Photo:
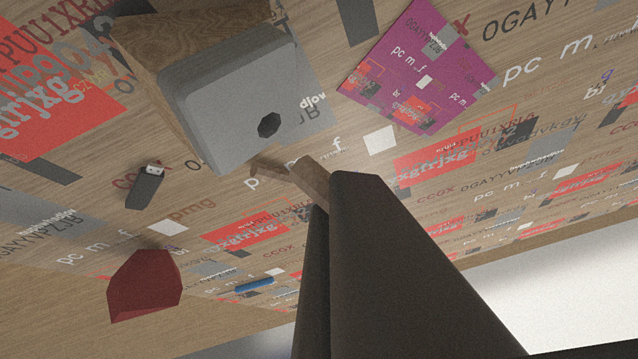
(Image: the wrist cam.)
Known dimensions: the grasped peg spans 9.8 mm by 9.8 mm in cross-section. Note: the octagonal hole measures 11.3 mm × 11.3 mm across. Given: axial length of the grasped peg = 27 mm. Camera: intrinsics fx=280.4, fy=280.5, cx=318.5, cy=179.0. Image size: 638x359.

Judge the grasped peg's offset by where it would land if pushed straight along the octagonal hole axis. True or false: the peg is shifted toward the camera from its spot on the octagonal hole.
True

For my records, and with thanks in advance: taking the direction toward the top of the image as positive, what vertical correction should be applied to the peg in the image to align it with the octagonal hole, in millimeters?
+4.6 mm

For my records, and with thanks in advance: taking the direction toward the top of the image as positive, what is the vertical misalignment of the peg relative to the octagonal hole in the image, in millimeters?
-4.6 mm
